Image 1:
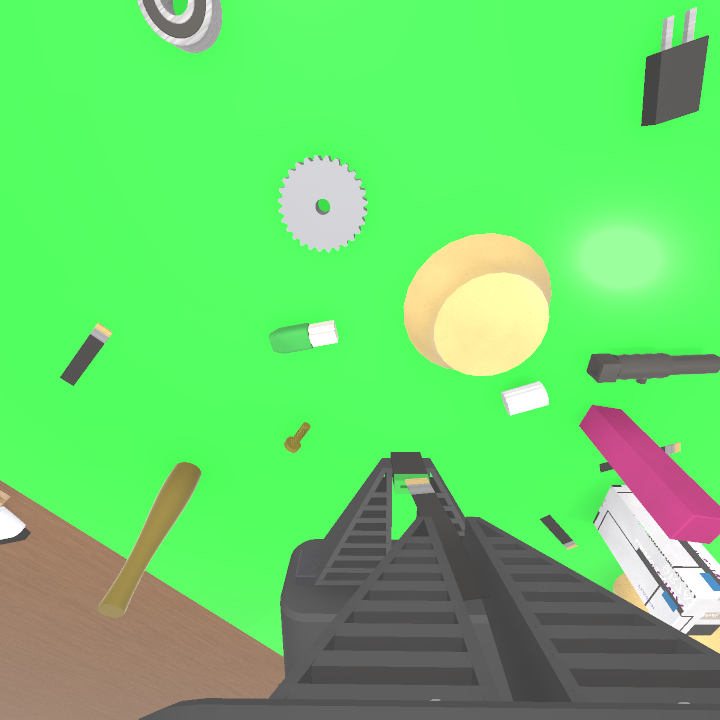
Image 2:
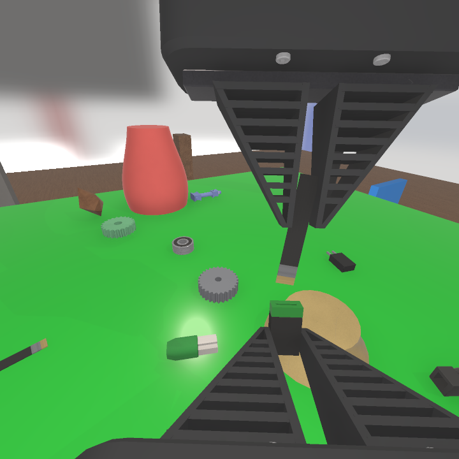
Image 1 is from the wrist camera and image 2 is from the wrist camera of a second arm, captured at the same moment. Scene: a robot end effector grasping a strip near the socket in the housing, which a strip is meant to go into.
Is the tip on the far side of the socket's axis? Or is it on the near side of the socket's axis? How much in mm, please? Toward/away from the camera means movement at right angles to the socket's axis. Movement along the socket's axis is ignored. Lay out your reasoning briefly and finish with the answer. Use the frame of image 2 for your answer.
Image 2: tip at (284, 283), socket at (286, 303)
Image 1: tip at (415, 479), socket at (412, 487)
Let g be the gap along the axis, d the offset away from image 2's camera, and s the offset to the right in image 2
s ≈ -1.6 mm
In image 2 it looks 9.7 mm out along the axis: 0.88 g + 0.48 d = 9.7
In image 1 it looks -2.6 mm out along the axis: 0.54 g - 0.74 d + 0.4 s = -2.6
Solving: g = 6.9 mm, d = 7.6 mm
Answer: 7.6 mm to the far side
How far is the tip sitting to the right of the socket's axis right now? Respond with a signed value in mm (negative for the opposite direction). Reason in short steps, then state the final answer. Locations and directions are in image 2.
Tip at (284, 283), socket at (286, 303)
Gap along the axis ≈ 6.9 mm
Pushed straight in, it lands at (283, 296)
Its miss has a component of 3.4 px left
Scale that way ≈ 2.08 px/mm
Offset = 3.4 / 2.08 = 1.6 mm
Answer: -1.6
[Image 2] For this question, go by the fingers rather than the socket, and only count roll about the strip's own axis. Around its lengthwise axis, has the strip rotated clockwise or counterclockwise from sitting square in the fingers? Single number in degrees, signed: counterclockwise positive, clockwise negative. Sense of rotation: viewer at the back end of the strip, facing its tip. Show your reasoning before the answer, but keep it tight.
Across its tip, its midline runs from (275, 282) to (293, 285)
Square in the fingers, that would run from (275, 282) to (293, 285)
So it's rolled about 0°
Answer: 0
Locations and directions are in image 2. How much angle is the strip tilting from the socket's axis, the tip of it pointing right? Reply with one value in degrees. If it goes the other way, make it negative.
-8
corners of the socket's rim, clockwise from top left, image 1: (400, 485), (423, 485), (423, 488), (400, 488)
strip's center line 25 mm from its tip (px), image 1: (437, 520)
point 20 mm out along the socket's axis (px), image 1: (419, 517)
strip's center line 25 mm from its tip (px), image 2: (295, 236)
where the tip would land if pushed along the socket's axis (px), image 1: (413, 470)
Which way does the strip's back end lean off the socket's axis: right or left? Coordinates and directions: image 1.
right
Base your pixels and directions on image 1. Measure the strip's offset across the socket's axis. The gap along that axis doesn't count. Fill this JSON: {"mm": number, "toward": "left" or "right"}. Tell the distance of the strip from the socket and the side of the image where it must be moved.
{"mm": 2.3, "toward": "left"}
